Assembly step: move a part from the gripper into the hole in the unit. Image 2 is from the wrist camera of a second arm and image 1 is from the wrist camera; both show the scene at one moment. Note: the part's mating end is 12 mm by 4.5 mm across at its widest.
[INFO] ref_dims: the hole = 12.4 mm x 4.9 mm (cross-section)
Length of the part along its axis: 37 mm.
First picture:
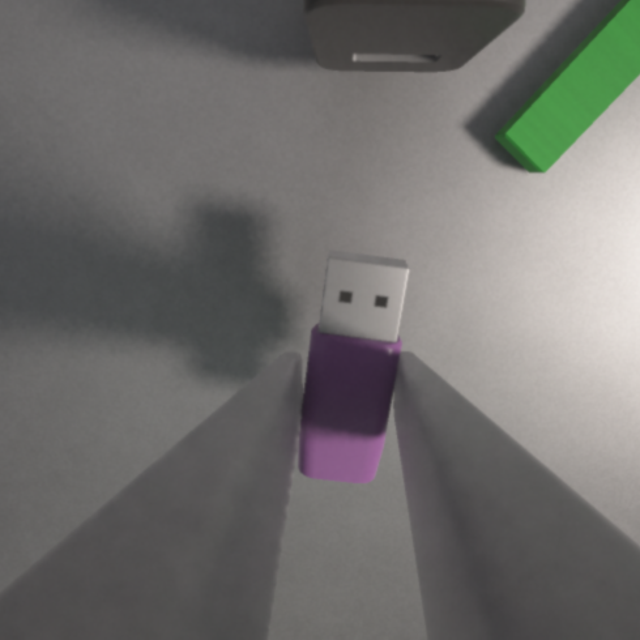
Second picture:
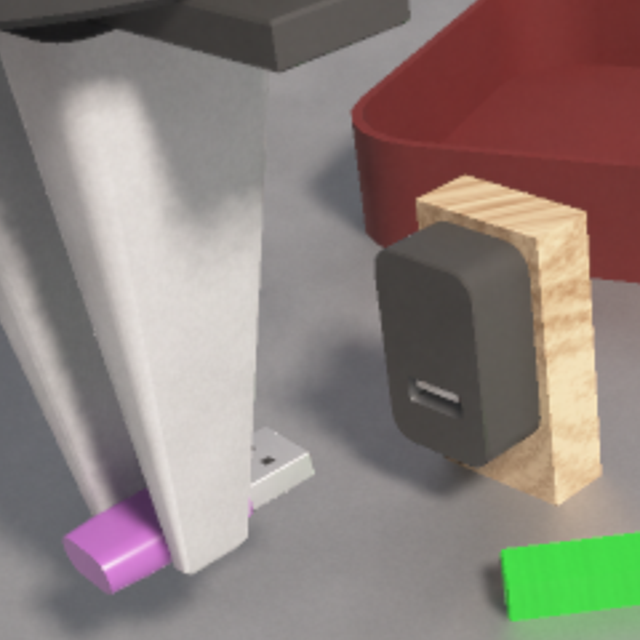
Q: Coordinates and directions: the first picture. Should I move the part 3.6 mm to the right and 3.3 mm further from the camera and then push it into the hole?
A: Not yet. Tilt the part's rear end 8° to the right and 4° nearer to the camera, pivoting on its tip. Then make that move, and push it straight in.
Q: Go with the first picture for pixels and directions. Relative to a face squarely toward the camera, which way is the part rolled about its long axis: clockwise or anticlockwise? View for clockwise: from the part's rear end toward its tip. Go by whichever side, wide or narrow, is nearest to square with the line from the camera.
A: clockwise
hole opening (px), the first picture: (396, 58)
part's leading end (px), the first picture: (368, 258)
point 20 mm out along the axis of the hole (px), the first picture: (393, 199)
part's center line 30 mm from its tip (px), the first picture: (342, 433)
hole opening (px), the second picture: (435, 398)
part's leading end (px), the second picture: (290, 449)
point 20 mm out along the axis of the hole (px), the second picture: (348, 449)
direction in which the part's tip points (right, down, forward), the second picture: [0.71, -0.46, 0.53]
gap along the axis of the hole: 28.4 mm
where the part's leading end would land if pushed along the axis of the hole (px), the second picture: (417, 376)
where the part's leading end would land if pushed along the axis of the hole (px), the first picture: (370, 53)
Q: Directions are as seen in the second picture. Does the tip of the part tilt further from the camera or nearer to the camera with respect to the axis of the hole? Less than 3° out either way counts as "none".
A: nearer
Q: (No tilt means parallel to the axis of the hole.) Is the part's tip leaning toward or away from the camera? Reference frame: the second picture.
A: It's leaning toward the camera.
